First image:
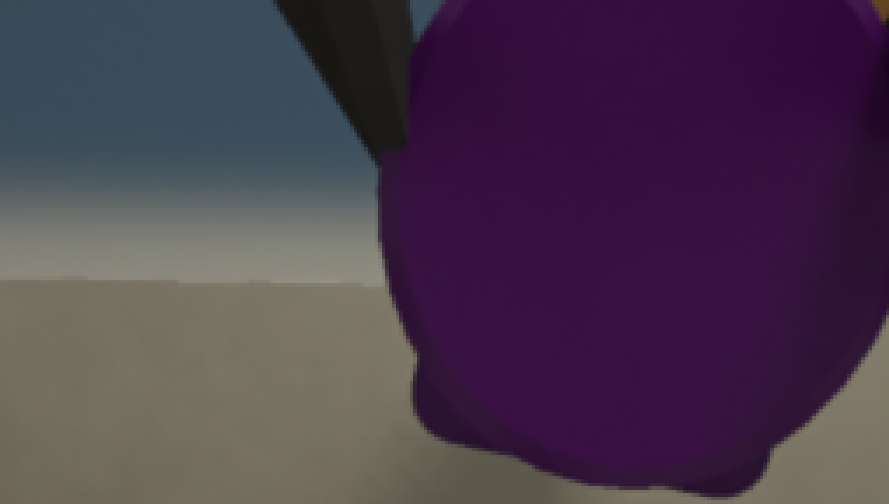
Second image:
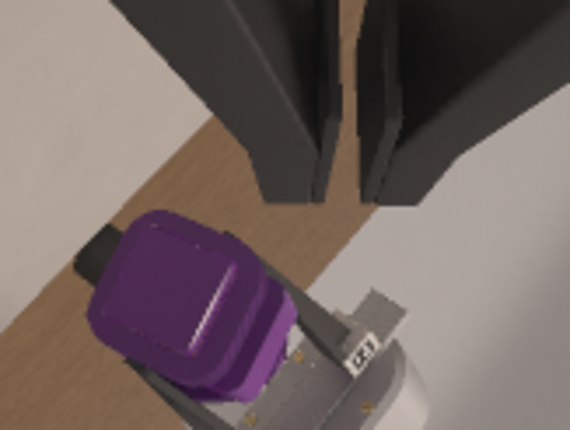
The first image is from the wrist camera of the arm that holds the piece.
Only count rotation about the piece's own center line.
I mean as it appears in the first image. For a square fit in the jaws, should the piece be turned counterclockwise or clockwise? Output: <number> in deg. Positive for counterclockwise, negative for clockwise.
12
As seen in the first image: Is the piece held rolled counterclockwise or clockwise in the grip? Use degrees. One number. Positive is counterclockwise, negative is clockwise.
-12
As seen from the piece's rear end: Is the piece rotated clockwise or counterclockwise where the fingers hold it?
Clockwise
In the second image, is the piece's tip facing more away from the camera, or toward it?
Toward
